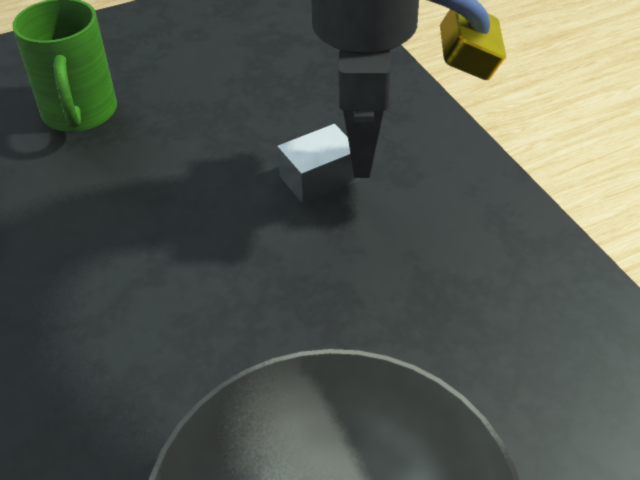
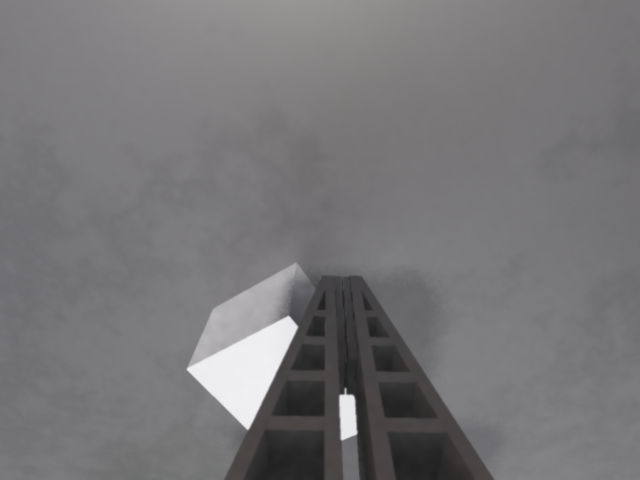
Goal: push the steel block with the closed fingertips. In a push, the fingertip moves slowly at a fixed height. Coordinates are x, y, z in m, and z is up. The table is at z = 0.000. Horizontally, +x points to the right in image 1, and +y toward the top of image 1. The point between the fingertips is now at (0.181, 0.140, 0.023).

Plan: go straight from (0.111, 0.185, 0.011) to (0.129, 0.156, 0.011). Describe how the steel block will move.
It slides, and turns counterclockwise by about 35° (seen from above).
